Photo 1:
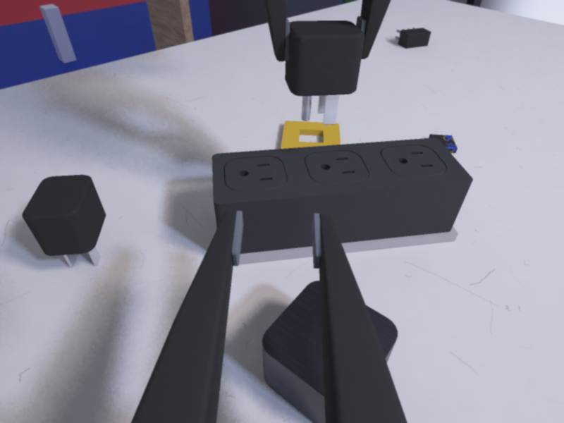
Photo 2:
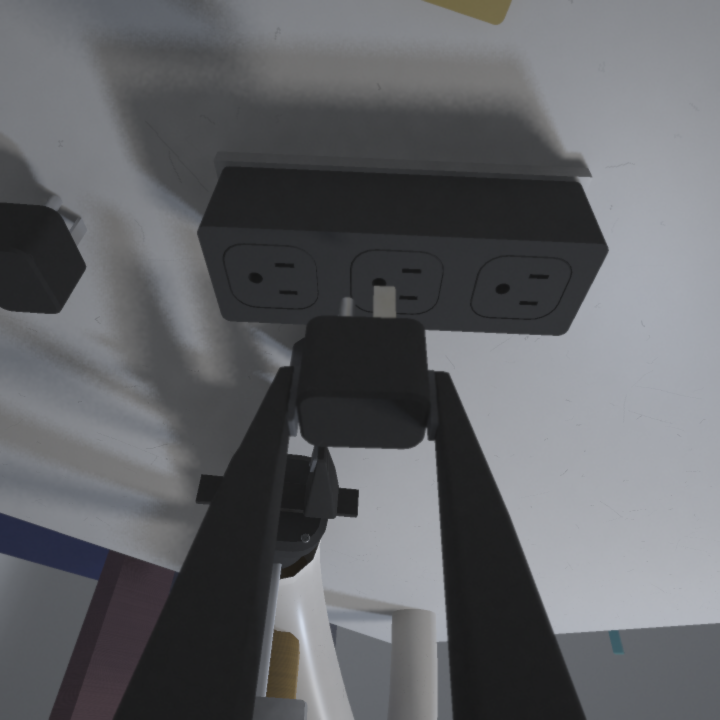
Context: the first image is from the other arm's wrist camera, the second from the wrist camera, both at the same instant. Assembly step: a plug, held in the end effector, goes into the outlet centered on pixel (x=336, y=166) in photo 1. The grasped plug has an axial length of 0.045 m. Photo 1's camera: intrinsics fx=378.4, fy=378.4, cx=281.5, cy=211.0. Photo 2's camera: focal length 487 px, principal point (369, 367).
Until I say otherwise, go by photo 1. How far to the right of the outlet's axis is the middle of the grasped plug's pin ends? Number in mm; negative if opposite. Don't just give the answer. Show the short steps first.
Tip at (316, 119), outlet at (336, 166)
Gap along the axis ≈ 22.3 mm
Pushed straight in, it lands at (313, 155)
Its miss has a component of 23.4 px to the left
Scale that way ≈ 1.82 px/mm
Offset = 23.4 / 1.82 = 12.9 mm
Answer: -12.9

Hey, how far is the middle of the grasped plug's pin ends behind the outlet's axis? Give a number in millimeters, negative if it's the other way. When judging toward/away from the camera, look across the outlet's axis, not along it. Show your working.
Photo 1: tip at (316, 119), outlet at (336, 166)
Photo 2: tip at (366, 302), outlet at (395, 284)
Let g be the gap along the axis, d the offset away from photo 1's camera, and s the offset to the right in photo 1
s ≈ -12.8 mm
In photo 1 it looks 23.1 mm out along the axis: 0.83 g + 0.56 d + 0.02 s = 23.1
In photo 2 it looks 5.5 mm out along the axis: 0.67 g - 0.69 d + 0.26 s = 5.5
Solving: g = 22.2 mm, d = 8.8 mm
Answer: 8.8
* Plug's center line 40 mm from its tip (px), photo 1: (324, 37)
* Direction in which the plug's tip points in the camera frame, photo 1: [-0.02, 0.76, 0.65]
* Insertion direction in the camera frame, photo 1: [-0.01, 0.75, 0.67]
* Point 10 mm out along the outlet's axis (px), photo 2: (395, 304)
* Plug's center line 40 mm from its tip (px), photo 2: (363, 410)
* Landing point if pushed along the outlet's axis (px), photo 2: (369, 255)
